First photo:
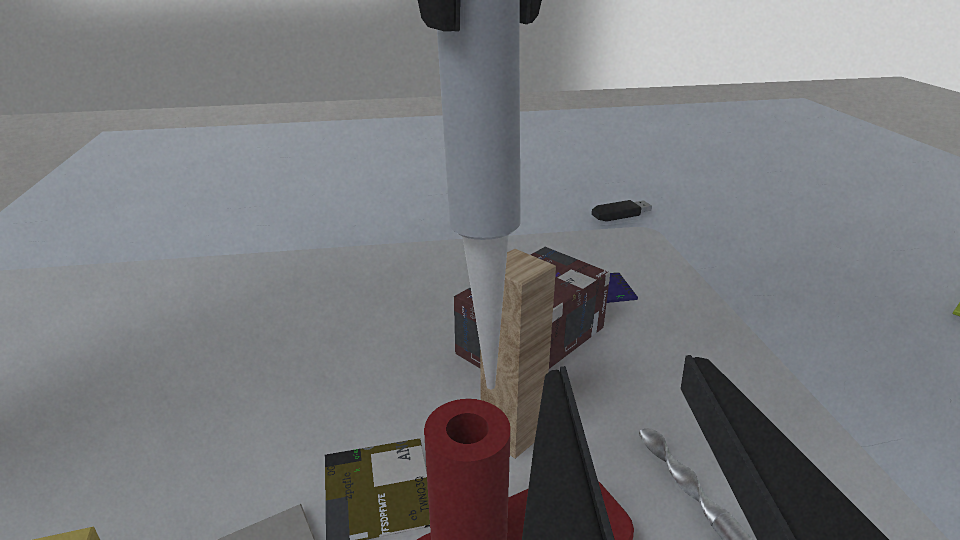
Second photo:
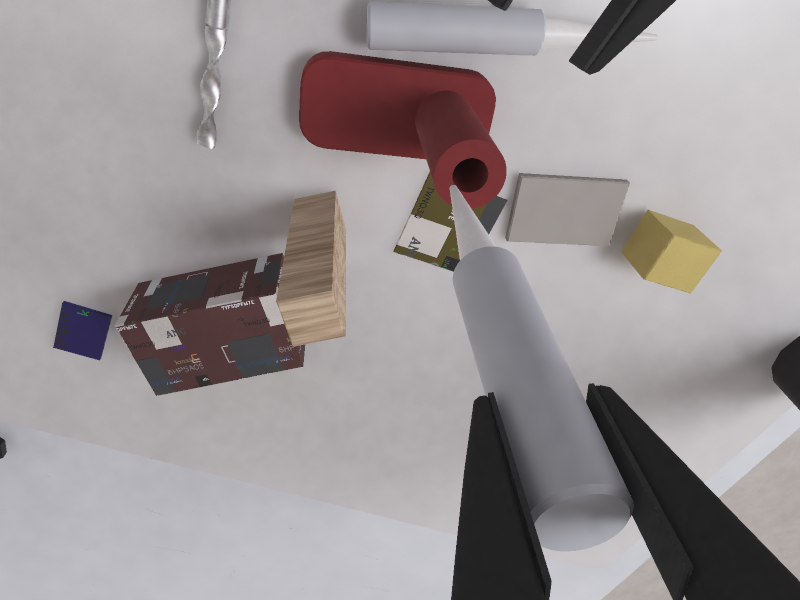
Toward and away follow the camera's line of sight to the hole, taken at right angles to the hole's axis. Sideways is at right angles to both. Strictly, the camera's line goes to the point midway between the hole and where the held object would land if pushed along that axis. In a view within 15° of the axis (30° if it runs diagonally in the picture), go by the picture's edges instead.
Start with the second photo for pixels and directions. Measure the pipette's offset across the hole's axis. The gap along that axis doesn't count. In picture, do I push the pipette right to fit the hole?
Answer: Yes

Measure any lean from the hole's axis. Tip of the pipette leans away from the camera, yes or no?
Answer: No

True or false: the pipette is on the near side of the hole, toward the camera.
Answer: True

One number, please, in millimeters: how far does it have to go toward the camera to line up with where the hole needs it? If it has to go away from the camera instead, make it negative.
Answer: -4.0 mm
